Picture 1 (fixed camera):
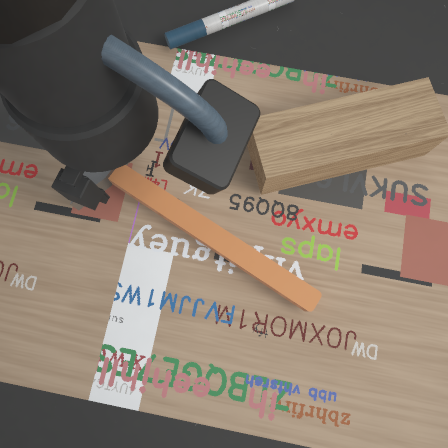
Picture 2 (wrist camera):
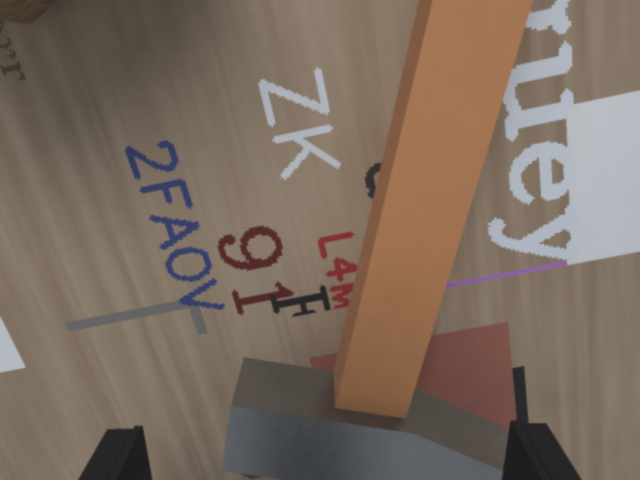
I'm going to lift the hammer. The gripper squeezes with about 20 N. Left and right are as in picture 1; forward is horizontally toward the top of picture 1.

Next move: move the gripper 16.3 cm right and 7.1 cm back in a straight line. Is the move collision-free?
No
